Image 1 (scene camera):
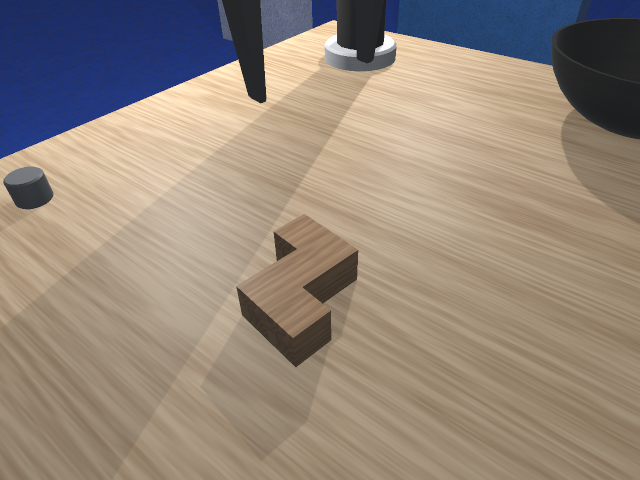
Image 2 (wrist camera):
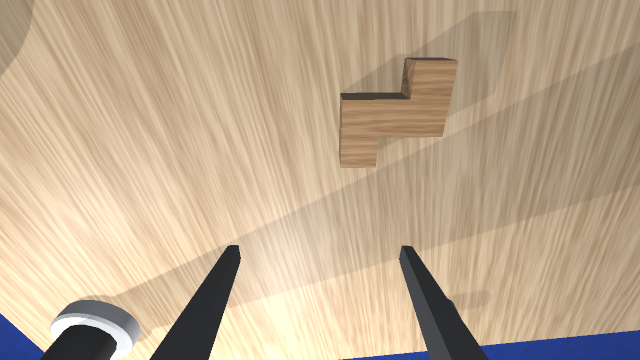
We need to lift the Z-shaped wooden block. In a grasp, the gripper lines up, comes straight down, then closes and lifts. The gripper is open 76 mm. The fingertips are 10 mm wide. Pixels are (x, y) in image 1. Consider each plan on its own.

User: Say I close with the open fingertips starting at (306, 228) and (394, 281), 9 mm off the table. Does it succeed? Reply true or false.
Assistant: false

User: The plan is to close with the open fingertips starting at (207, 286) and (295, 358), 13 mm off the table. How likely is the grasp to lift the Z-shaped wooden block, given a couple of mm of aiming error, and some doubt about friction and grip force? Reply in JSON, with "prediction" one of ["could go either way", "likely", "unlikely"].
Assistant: {"prediction": "unlikely"}

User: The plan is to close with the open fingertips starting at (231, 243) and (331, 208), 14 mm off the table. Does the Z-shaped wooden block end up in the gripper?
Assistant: No

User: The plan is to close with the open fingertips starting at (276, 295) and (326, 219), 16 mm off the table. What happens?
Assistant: A finger hits the Z-shaped wooden block on the way in.

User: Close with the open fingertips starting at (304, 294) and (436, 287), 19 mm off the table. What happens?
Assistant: A finger hits the Z-shaped wooden block on the way in.
